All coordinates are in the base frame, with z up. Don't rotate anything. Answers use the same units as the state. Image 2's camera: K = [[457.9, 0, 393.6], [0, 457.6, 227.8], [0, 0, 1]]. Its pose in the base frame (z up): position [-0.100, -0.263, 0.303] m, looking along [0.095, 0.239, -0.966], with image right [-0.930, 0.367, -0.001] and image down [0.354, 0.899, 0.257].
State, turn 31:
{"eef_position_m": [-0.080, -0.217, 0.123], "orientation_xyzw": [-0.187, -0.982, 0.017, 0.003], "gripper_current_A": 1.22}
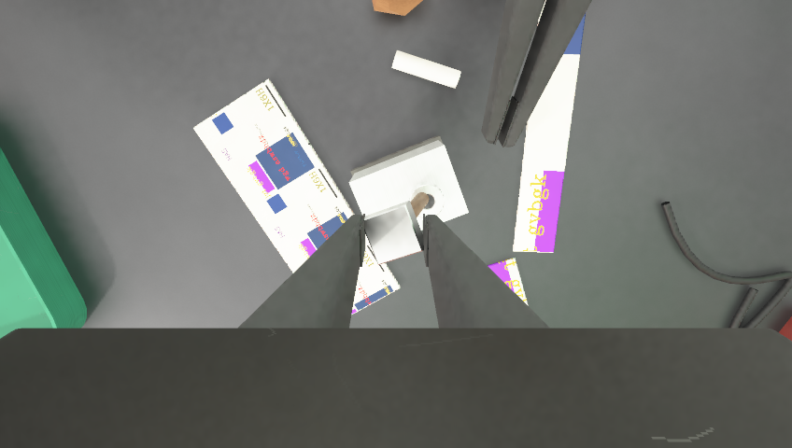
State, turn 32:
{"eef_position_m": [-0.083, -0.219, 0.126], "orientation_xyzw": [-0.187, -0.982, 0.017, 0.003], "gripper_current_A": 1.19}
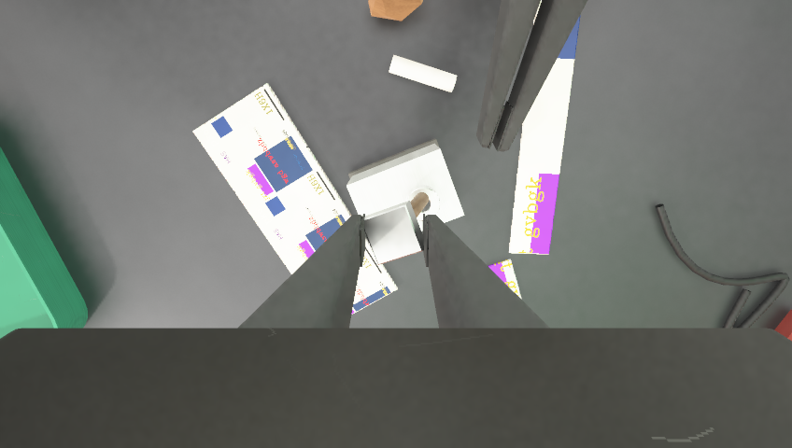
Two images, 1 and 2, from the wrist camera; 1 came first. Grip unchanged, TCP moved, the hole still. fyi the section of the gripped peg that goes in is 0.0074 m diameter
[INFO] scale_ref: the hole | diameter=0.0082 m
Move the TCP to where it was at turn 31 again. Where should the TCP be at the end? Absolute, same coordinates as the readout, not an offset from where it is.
[-0.080, -0.217, 0.123]
